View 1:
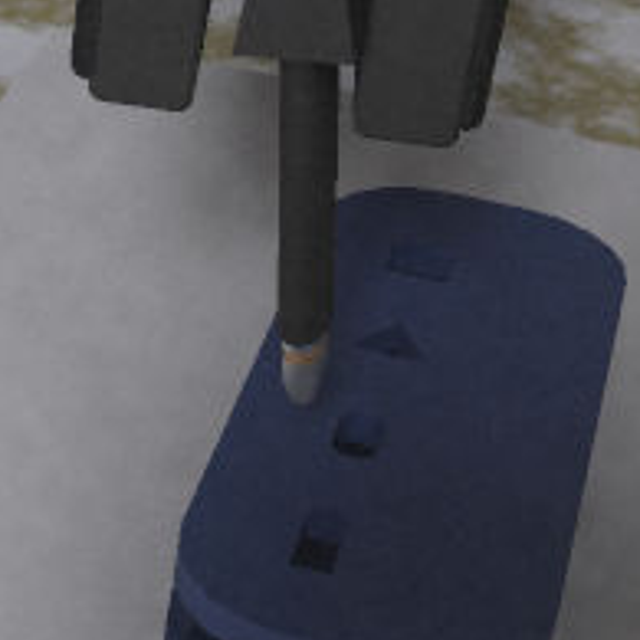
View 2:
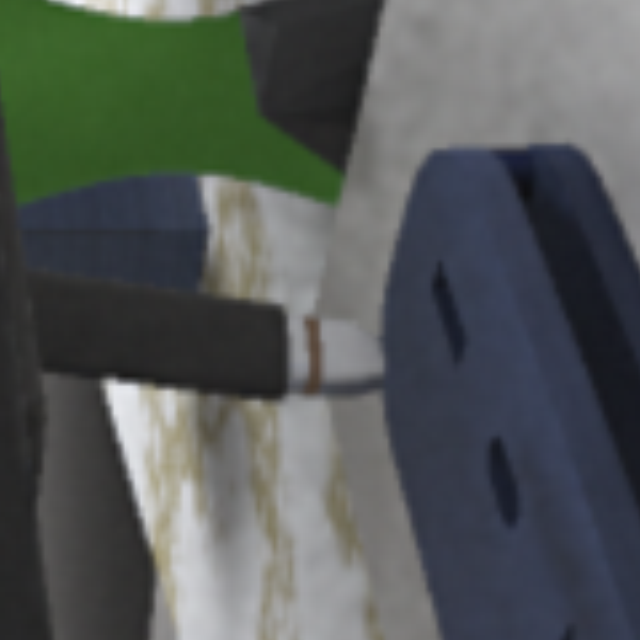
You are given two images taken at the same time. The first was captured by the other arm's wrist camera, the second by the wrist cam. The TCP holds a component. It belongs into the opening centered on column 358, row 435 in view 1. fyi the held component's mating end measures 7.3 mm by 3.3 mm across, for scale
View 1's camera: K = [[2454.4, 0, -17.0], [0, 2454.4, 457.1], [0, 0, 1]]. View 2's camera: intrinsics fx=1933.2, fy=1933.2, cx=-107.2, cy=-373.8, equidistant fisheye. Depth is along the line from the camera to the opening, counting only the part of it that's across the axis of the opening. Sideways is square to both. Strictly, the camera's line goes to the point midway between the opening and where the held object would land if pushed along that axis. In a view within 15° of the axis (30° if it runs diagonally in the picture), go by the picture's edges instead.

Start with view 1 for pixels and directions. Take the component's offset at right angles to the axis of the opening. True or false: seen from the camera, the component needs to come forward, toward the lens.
False

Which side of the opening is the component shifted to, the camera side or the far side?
The camera side, 8.5 mm.

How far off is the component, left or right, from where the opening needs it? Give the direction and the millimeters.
5.6 mm left

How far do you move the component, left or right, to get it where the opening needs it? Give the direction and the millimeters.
5.6 mm right

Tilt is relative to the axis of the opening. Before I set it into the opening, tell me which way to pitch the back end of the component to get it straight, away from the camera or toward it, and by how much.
Away from the camera by 6°

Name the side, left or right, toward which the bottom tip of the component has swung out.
right

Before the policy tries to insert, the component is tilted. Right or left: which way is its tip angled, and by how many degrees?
Right, 7 degrees
